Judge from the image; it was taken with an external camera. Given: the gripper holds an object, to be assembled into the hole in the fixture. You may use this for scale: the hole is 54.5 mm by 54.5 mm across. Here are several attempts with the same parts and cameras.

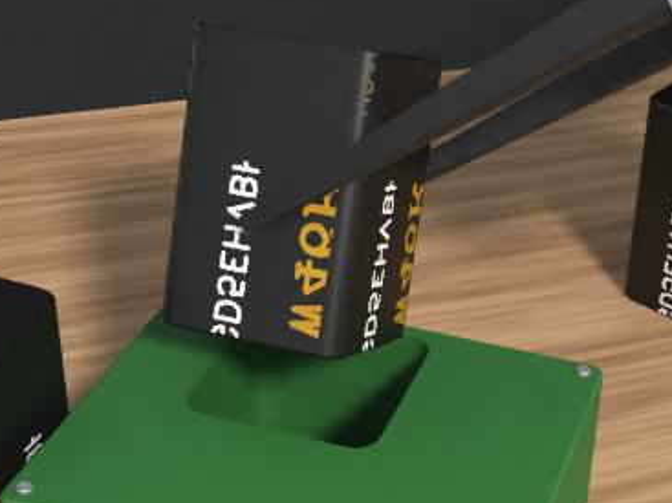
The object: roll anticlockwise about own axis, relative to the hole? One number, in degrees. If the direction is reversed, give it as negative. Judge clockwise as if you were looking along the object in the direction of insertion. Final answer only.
-4

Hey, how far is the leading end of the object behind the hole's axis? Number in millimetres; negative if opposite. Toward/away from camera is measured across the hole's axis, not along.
3

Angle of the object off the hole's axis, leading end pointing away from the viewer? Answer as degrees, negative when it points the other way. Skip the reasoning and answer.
-24

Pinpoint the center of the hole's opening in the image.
(311, 373)

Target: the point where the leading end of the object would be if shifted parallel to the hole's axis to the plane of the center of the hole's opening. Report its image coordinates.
(285, 368)

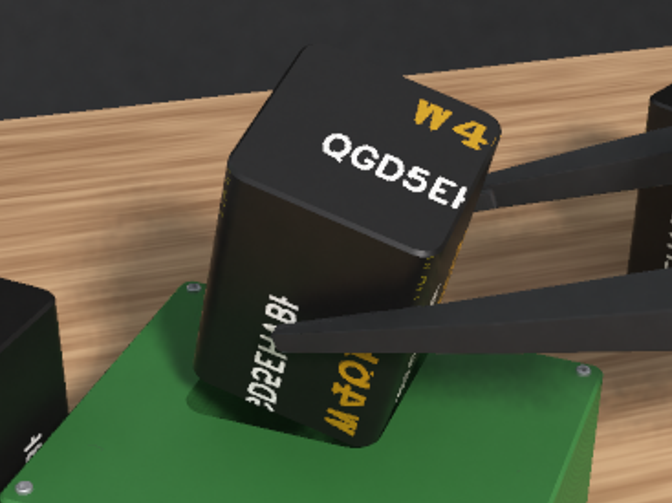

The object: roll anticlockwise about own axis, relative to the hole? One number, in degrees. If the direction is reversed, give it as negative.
0

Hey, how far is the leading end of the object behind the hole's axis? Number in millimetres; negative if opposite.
-3

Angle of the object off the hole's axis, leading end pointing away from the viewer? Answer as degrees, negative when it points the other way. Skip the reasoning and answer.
18

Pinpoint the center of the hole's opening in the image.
(311, 373)

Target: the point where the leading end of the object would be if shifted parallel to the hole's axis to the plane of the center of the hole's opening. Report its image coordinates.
(316, 380)

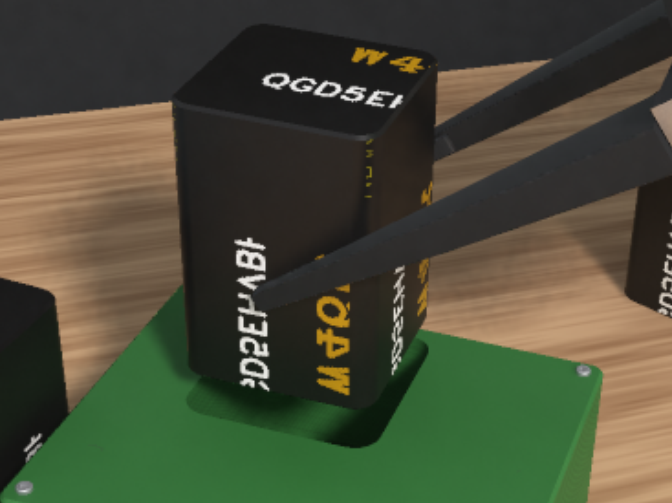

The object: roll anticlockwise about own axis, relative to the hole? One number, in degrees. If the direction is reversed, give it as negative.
0

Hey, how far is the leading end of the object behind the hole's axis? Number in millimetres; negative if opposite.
0

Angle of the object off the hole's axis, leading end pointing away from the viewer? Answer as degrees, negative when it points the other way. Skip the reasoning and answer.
0

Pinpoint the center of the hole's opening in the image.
(311, 373)

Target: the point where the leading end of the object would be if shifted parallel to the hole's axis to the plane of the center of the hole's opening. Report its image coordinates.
(311, 373)

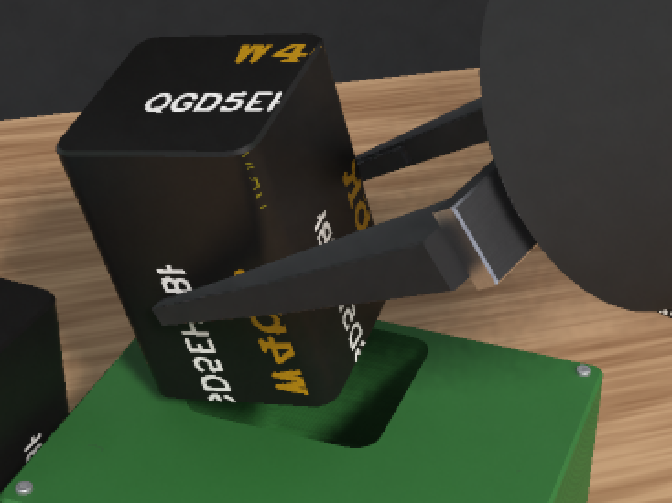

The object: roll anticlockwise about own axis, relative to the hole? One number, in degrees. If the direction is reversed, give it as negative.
0

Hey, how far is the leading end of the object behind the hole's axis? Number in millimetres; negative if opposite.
-2

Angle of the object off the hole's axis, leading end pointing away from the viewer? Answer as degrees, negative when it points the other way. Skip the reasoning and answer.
4

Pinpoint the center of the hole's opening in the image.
(311, 373)

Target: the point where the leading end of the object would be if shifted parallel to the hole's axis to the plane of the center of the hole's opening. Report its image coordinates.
(278, 377)

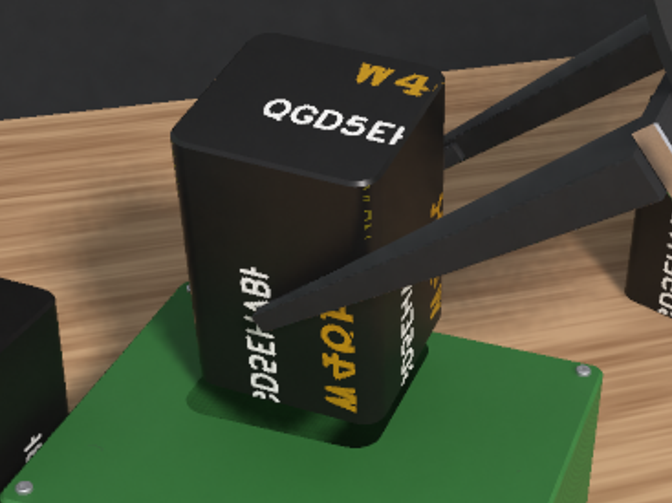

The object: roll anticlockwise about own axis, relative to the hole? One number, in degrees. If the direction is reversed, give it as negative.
-3

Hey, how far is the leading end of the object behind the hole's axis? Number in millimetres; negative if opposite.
1

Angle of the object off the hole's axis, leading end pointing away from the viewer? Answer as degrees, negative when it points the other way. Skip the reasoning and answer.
8

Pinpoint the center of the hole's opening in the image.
(311, 373)

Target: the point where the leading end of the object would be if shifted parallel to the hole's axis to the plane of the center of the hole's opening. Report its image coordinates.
(324, 372)

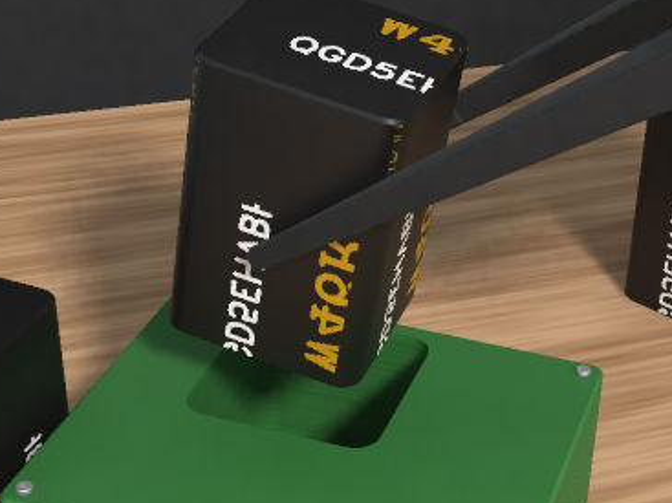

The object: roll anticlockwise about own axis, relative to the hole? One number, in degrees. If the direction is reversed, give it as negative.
0

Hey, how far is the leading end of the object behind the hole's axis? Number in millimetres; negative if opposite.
-3

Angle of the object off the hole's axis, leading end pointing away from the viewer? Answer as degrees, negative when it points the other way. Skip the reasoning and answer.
4

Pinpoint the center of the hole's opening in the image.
(311, 373)

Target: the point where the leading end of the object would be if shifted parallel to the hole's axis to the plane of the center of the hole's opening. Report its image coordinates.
(296, 381)

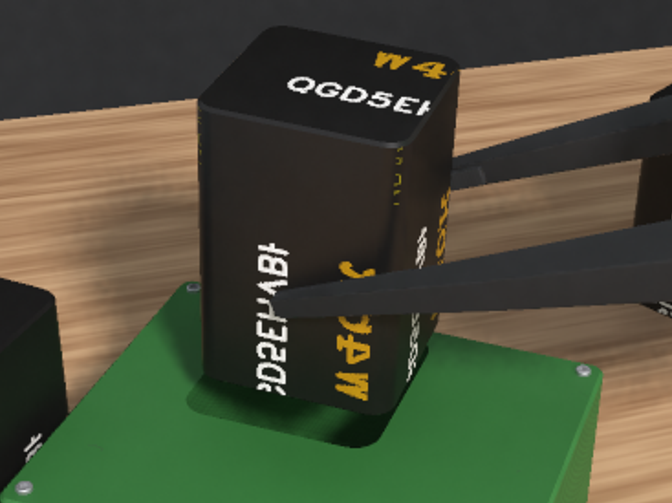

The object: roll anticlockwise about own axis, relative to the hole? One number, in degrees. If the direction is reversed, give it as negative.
2

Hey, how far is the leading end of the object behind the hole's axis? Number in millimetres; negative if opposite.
-3

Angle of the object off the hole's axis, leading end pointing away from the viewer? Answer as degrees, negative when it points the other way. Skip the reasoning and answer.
1

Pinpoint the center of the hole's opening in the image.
(311, 373)

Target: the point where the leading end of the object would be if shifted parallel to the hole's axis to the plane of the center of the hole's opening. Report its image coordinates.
(323, 379)

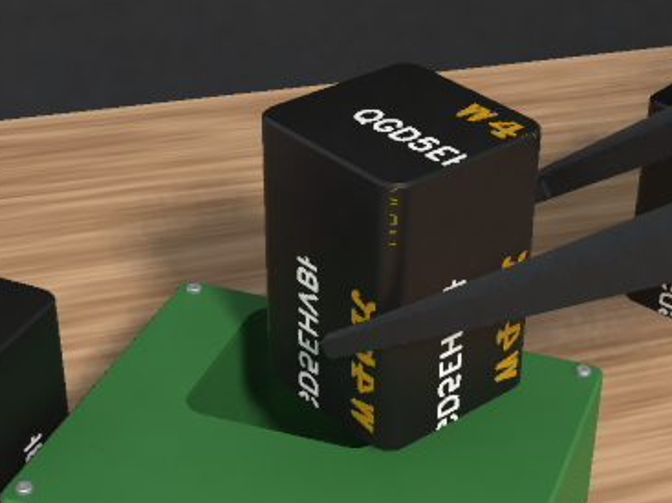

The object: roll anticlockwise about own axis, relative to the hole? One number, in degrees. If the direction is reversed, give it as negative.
-29

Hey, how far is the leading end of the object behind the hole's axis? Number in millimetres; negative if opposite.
-2

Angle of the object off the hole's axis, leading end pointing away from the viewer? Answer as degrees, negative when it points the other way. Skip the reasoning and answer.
0

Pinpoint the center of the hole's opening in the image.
(311, 373)

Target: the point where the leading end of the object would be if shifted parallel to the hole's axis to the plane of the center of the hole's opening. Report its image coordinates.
(394, 378)
